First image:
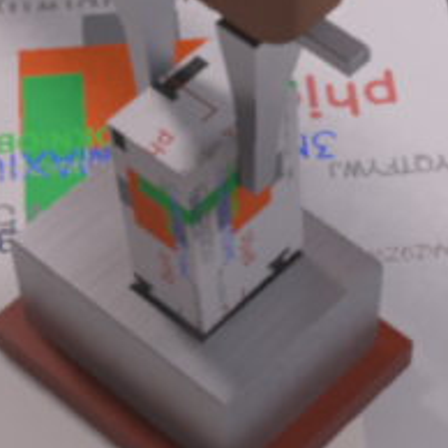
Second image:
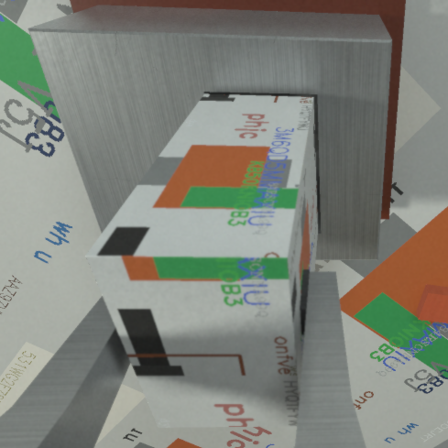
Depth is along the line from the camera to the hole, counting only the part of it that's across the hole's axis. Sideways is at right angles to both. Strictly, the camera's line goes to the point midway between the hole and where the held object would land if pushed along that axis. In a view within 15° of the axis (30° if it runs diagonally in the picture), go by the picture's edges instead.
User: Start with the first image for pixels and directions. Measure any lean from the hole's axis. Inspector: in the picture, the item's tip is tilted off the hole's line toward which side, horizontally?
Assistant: Right

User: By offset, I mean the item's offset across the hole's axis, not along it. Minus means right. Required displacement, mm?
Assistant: 1 mm

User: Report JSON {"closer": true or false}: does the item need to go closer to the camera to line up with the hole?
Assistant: {"closer": true}
